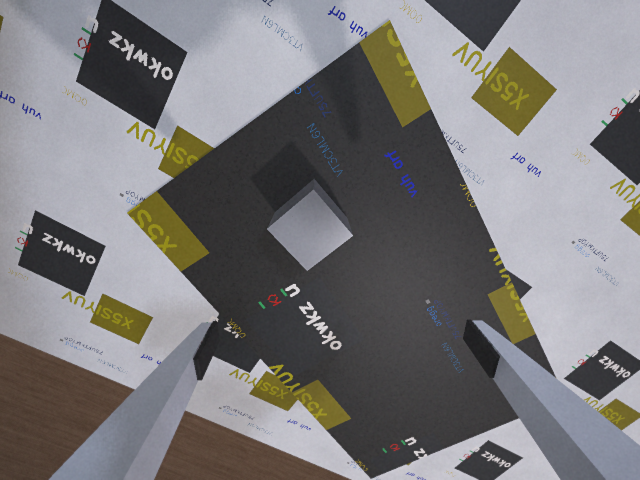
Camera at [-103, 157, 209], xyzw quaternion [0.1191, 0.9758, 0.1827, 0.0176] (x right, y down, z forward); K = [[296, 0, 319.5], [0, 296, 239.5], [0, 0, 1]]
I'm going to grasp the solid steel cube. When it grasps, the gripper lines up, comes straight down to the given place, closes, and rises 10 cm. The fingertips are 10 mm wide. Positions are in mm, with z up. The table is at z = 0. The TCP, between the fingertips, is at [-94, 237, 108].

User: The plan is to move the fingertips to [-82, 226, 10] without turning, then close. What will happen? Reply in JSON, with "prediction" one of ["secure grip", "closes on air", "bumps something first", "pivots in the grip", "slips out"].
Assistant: {"prediction": "slips out"}

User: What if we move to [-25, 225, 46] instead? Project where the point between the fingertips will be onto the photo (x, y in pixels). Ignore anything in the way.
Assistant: [221, 271]
